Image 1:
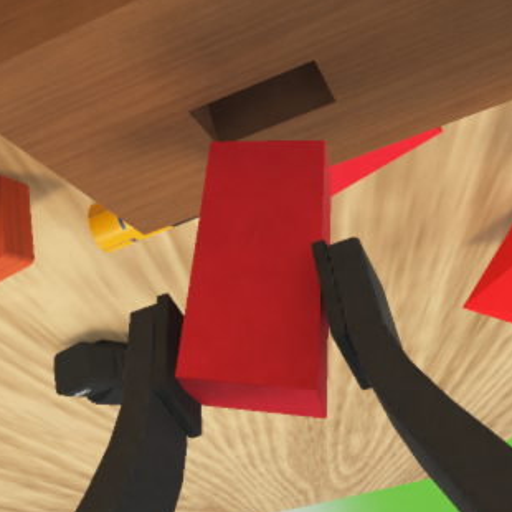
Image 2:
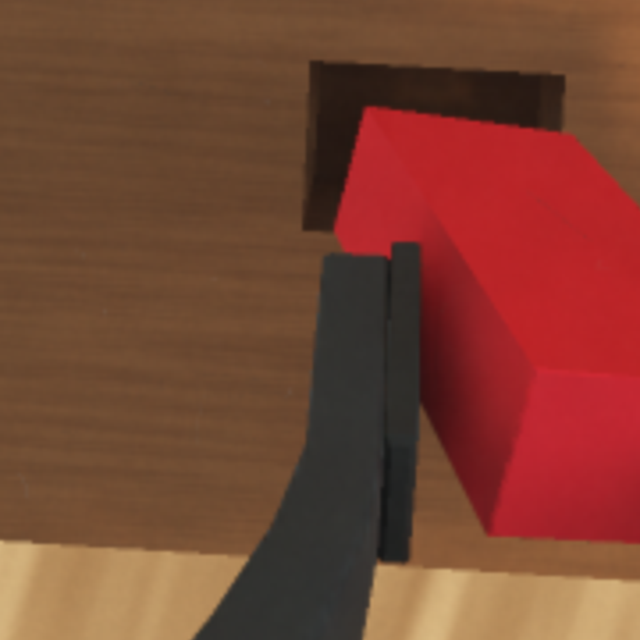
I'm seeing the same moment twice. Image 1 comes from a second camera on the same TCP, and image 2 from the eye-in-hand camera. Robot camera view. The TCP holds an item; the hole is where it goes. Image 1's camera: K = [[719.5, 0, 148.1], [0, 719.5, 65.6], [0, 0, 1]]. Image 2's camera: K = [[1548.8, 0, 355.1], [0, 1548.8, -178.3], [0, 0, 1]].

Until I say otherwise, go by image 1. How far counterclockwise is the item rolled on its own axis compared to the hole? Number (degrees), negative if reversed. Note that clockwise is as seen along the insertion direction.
-10

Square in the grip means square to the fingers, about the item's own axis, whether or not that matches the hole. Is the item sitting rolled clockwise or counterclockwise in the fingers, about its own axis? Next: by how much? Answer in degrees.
Clockwise, 12 degrees

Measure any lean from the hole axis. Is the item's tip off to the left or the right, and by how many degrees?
The right, 18°

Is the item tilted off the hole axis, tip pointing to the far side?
Yes

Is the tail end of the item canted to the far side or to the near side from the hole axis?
Near side
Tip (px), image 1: (271, 159)
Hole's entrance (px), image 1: (263, 106)
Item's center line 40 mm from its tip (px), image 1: (251, 392)
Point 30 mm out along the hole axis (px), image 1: (313, 258)
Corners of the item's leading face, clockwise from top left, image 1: (210, 140), (324, 139), (331, 177), (223, 177)
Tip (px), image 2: (453, 180)
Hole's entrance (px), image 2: (433, 152)
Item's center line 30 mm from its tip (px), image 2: (585, 369)
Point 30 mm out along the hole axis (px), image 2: (442, 241)
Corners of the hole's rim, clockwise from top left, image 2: (310, 60), (565, 74), (556, 245), (301, 230)
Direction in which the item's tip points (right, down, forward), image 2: [-0.25, -0.22, 0.94]
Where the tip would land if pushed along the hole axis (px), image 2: (449, 153)
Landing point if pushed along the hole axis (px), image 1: (255, 109)
